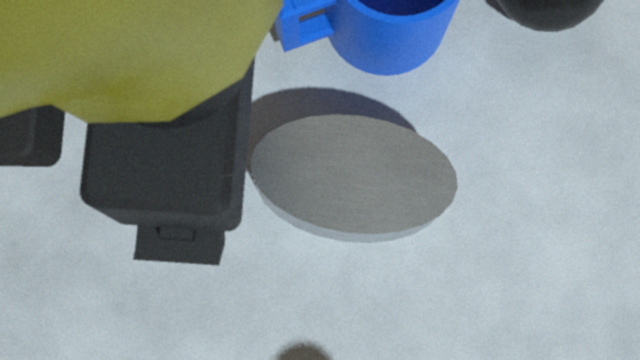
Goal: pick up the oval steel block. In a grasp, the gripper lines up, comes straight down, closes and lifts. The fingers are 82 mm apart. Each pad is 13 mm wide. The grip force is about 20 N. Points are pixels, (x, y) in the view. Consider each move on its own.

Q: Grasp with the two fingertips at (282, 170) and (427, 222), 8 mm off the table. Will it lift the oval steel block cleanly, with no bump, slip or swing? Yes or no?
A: No

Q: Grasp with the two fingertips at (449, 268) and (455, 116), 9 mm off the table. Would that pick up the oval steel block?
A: No
